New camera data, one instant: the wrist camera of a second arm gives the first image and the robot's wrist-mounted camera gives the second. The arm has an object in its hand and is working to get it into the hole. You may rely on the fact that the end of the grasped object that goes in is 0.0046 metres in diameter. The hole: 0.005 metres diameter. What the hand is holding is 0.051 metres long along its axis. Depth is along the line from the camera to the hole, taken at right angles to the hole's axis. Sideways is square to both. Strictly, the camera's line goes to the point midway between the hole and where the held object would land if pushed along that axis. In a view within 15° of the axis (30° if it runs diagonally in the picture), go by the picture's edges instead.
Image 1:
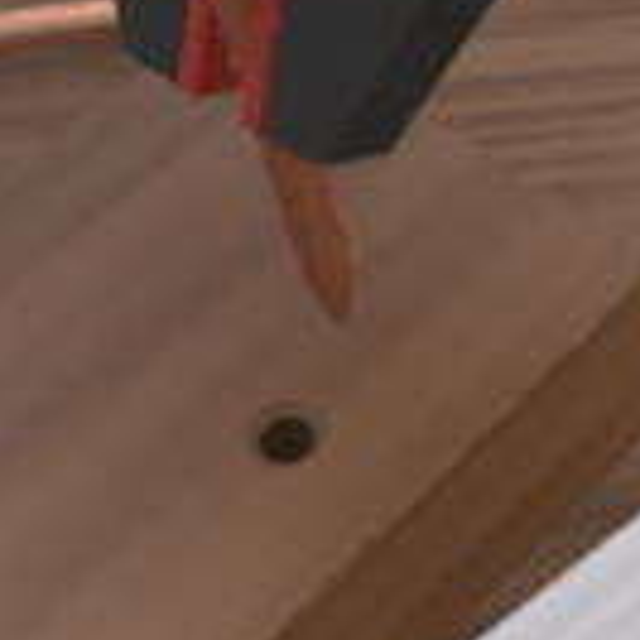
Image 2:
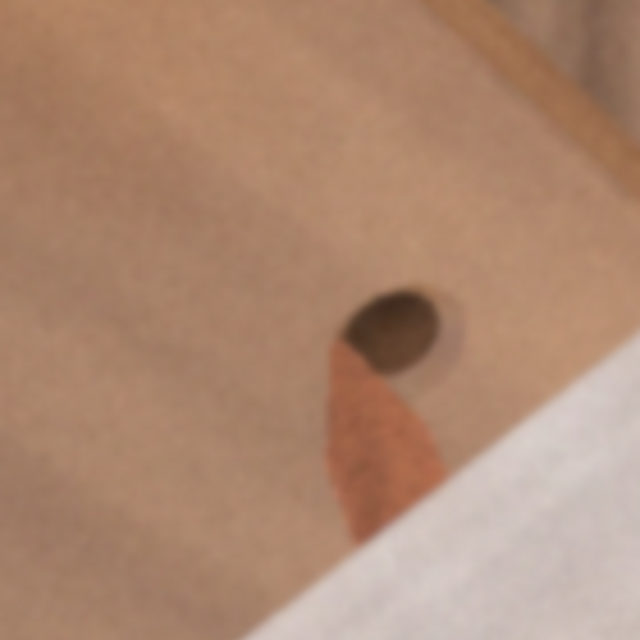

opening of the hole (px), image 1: [285, 433]
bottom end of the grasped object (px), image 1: [344, 324]
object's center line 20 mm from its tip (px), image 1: [290, 148]
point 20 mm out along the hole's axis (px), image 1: [248, 286]
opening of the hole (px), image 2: [399, 346]
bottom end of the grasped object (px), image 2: [337, 346]
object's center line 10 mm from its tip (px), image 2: [399, 504]
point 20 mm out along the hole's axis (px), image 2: [570, 617]
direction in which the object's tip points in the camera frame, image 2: [-0.31, -0.62, 0.72]
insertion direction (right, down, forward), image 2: [-0.40, -0.54, 0.74]
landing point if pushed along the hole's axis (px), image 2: [287, 262]
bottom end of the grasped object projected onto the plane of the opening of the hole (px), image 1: [353, 372]
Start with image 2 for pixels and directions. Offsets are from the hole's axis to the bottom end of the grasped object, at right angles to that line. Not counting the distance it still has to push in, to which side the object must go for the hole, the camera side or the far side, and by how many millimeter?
To the far side, 8 mm.
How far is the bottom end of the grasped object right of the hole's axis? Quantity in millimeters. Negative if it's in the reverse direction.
-2
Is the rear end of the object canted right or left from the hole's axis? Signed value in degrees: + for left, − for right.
+7
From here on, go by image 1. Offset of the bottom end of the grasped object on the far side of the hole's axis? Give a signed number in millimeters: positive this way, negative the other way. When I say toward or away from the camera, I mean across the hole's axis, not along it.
+5
